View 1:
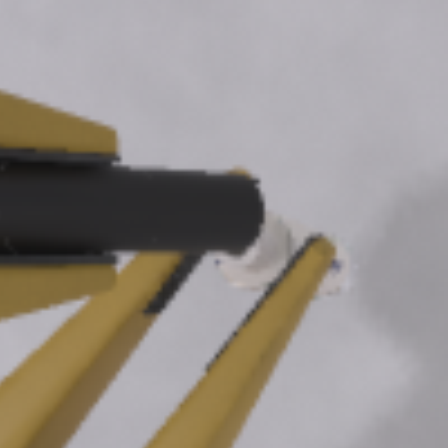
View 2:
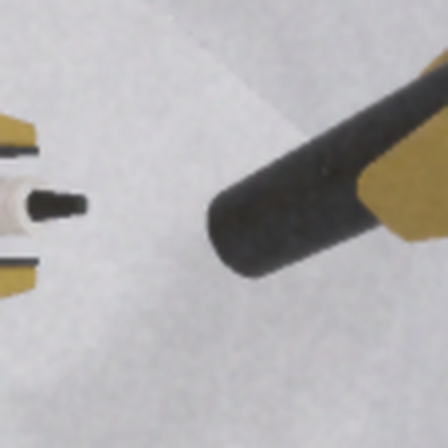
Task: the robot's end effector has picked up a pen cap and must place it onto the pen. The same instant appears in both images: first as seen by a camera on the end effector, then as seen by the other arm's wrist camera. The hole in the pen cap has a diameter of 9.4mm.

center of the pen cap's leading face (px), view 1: [236, 213]
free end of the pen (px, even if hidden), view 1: [223, 242]
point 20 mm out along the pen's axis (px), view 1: [186, 233]
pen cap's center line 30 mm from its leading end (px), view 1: [70, 209]
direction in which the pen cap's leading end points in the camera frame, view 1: [0.75, 0.01, 0.66]
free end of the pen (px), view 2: [82, 205]
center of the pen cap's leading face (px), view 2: [243, 233]
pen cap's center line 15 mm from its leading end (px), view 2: [332, 188]
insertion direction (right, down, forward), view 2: [-0.79, 0.00, 0.62]
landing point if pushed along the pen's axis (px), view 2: [113, 232]
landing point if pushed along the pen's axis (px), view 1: [267, 223]

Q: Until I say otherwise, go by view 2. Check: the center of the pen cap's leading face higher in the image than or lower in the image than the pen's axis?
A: lower

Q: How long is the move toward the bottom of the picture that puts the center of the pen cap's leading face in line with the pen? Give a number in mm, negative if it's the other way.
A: -3.5

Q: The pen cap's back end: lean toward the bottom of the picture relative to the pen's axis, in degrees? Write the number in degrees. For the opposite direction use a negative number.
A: -19

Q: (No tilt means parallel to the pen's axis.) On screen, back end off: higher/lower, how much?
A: Higher, 19°

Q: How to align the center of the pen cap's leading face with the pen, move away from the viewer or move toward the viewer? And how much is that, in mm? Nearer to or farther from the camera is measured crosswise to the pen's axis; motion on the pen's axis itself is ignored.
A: toward, 6.8 mm

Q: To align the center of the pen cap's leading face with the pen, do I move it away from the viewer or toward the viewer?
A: toward

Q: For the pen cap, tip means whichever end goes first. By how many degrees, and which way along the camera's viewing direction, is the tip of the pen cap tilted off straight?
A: 22° away from the camera

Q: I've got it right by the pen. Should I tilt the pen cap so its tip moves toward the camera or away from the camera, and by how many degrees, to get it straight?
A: Tip toward the camera, 22°

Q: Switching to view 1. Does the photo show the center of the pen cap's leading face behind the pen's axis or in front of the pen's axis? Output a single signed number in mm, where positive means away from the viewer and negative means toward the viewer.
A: -6.0

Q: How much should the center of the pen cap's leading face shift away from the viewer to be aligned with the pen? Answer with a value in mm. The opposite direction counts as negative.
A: 6.0
